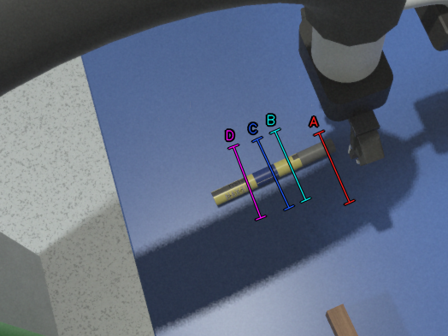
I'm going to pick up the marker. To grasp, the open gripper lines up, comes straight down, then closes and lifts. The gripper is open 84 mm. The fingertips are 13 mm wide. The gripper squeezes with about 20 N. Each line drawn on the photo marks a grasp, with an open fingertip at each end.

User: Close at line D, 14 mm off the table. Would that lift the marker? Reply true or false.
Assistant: false
